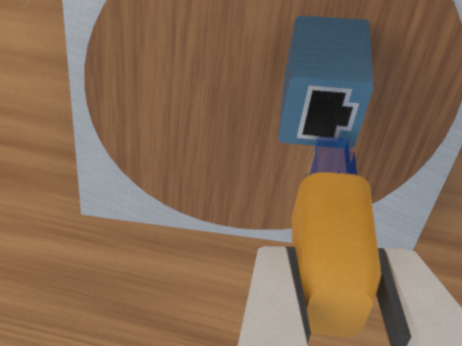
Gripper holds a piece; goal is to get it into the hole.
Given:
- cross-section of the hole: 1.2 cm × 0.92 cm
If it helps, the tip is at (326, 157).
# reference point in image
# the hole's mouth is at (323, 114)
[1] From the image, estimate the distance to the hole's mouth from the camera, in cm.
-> 15.6 cm
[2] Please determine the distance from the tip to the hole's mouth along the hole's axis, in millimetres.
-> 4
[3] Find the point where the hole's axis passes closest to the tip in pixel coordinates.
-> (323, 125)
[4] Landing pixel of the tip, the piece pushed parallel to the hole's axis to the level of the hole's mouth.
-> (326, 146)
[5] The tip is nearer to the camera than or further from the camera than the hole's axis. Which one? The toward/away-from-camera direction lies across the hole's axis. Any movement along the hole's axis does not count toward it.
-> Further
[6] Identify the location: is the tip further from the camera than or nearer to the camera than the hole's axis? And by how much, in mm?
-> 9 mm further
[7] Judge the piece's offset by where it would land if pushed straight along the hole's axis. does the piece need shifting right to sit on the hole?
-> no
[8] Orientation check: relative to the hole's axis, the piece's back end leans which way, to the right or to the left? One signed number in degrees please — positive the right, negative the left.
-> 3
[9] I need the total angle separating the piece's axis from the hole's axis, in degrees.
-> 3
